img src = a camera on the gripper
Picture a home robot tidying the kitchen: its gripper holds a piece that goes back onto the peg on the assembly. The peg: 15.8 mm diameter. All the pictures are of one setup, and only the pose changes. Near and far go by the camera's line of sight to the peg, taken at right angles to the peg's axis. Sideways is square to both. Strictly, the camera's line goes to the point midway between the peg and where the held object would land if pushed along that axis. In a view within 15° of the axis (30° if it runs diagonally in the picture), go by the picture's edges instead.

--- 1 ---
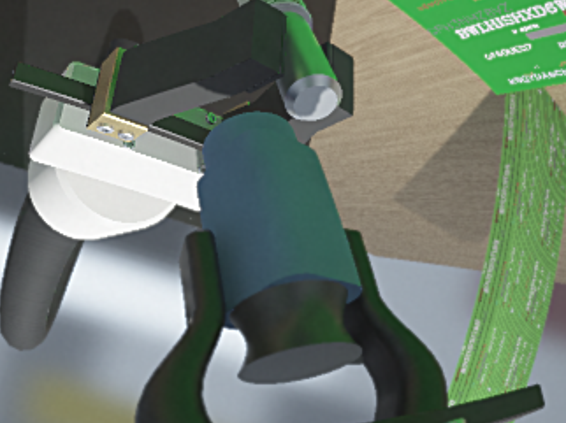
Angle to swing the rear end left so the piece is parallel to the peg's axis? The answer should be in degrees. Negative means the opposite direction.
2
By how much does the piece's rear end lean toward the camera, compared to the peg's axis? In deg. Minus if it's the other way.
-2
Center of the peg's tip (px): (315, 103)

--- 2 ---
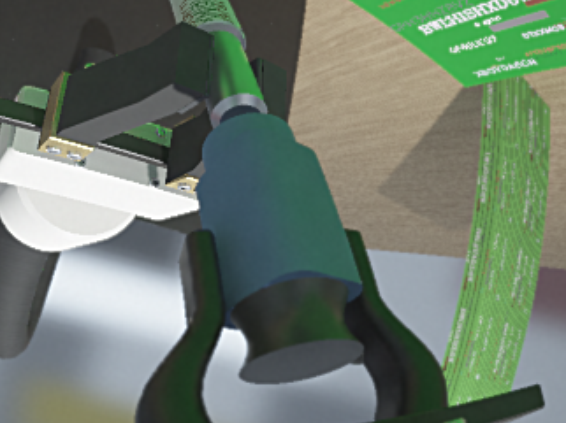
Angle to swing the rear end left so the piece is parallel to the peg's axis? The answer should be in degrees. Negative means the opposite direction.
0
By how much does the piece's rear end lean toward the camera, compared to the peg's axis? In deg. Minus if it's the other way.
0
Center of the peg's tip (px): (240, 121)

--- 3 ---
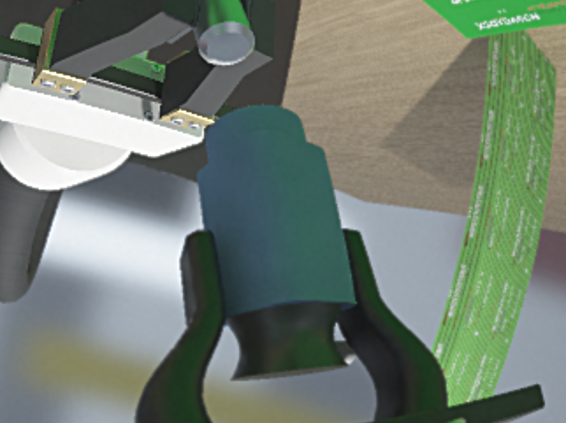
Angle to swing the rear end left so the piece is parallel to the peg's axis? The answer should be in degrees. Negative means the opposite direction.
-3
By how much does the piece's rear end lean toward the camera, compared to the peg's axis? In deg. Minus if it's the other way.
-7
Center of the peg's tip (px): (228, 49)

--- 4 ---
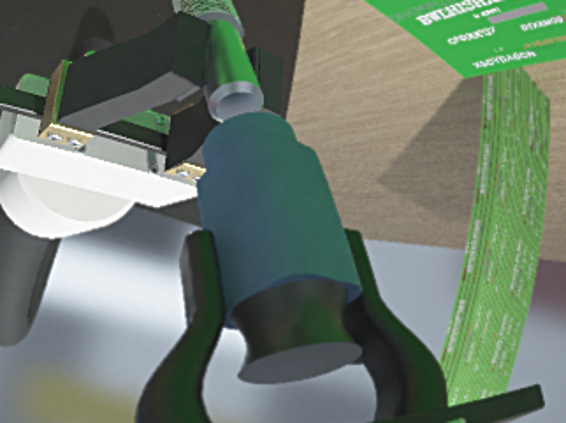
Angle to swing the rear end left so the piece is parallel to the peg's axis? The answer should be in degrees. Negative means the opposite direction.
0
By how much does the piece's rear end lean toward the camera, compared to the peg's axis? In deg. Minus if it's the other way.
0
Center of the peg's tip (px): (237, 108)

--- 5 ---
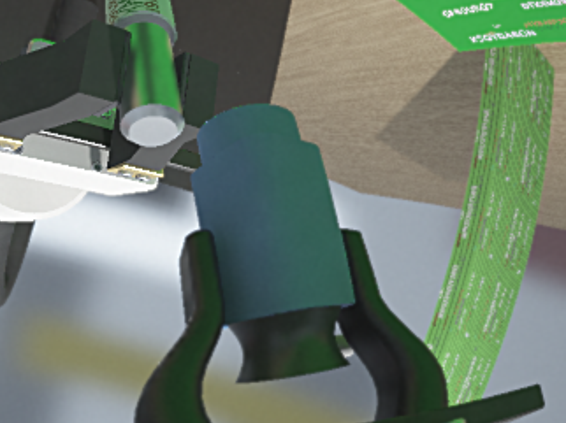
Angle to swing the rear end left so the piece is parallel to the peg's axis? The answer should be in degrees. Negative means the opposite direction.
2
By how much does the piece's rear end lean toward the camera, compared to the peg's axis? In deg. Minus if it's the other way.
-11
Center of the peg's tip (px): (153, 132)

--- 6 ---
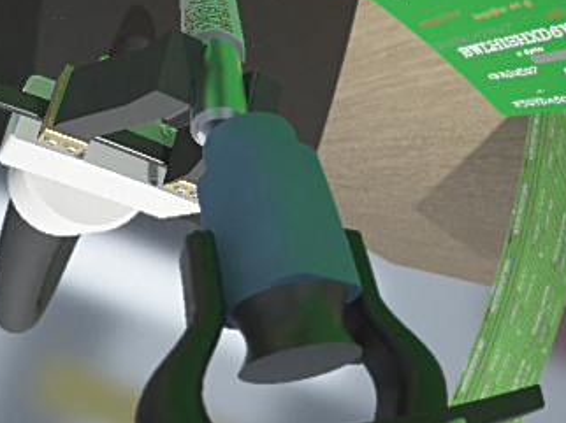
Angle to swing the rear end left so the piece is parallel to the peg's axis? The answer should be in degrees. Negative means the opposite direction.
7
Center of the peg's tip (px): (220, 134)
